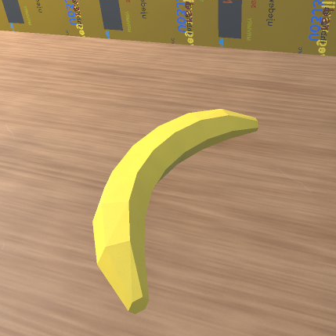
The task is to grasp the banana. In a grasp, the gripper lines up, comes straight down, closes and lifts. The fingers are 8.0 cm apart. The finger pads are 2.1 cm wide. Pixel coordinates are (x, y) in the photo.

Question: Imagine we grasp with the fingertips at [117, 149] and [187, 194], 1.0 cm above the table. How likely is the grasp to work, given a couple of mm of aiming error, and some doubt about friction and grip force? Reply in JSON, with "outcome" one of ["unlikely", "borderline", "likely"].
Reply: {"outcome": "likely"}
